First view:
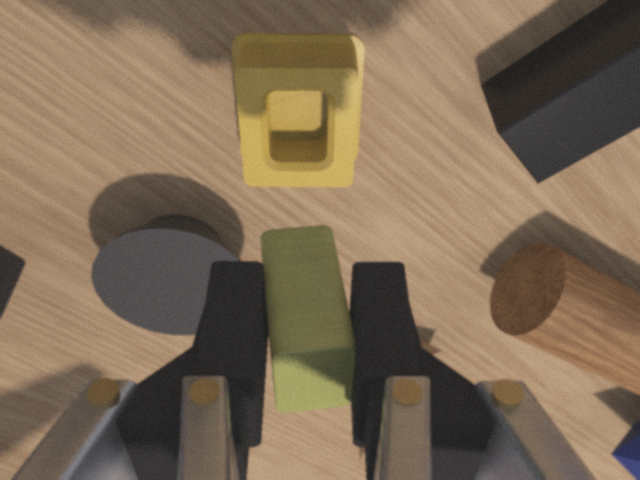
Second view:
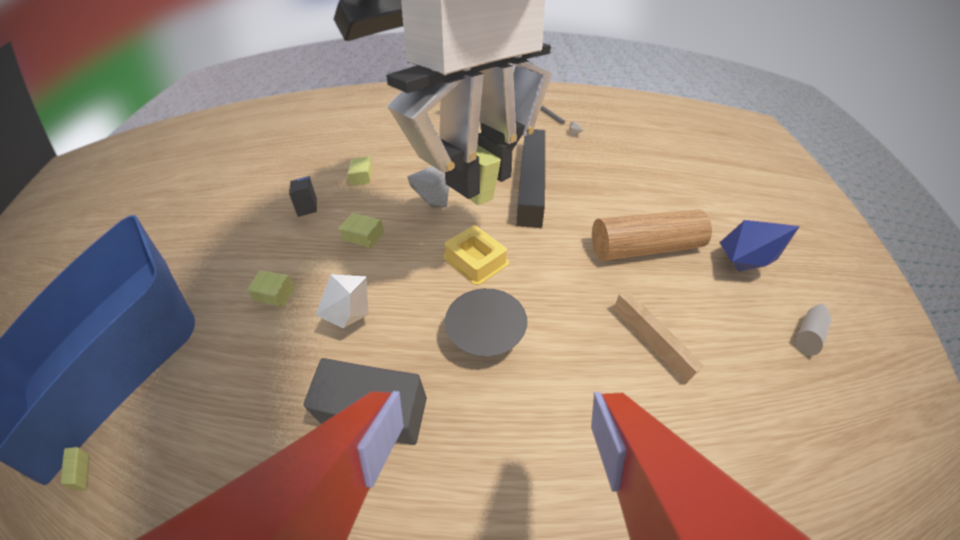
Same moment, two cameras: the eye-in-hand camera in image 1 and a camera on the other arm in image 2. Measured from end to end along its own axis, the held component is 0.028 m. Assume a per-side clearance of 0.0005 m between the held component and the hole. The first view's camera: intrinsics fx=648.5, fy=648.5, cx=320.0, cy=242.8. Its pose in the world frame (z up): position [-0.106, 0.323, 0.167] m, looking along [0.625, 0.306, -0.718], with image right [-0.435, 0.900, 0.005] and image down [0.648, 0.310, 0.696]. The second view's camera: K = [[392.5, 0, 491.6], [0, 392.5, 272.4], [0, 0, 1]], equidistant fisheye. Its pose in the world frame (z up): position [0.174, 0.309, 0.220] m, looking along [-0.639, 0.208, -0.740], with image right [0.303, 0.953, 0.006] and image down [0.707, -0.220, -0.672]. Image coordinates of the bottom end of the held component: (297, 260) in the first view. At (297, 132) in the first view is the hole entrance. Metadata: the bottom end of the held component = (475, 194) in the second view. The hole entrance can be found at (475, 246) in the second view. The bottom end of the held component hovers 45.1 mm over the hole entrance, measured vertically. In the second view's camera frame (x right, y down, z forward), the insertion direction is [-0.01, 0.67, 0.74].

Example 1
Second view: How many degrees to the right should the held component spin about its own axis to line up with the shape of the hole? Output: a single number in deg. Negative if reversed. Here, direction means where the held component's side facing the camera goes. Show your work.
Across its leading end, its midline runs from (465, 186) to (486, 202)
Matched to the hole, that would run from (465, 186) to (486, 202)
So it's rolled about 0°
Final answer: 0

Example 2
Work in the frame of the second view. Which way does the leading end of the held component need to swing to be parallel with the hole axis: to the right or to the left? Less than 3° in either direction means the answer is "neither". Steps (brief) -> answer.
Leading end at (475, 194)
20 mm back along its center line: (479, 167)
If it were straight, that would be at (474, 167)
The difference has a component of 4.7 px to the right
At about 1.68 px/mm, that's 4.7 / 1.68 = 2.8 mm
Its back end leans asin(2.8 / 20) = 8° that way, so its leading end points to the left
Final answer: Right

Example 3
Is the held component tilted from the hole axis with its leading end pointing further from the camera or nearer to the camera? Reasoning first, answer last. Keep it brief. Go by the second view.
Leading end at (475, 194)
20 mm back along its center line: (479, 167)
If it were straight, that would be at (474, 167)
The difference has a component of 0.6 px further from the camera
At about 0.89 px/mm, that's 0.6 / 0.89 = 0.7 mm
Its back end leans asin(0.7 / 20) = 2° that way, so its leading end points nearer to the camera
Final answer: Nearer
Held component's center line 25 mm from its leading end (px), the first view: (312, 365)
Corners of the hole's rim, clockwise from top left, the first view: (265, 94), (328, 94), (327, 166), (269, 166)
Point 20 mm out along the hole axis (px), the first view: (296, 181)
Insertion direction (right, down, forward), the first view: [0.00, -0.70, 0.72]
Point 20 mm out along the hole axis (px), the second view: (474, 224)
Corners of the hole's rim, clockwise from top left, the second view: (457, 243), (473, 233), (493, 248), (477, 259)
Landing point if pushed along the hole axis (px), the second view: (476, 246)
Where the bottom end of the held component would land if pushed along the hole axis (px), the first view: (301, 134)
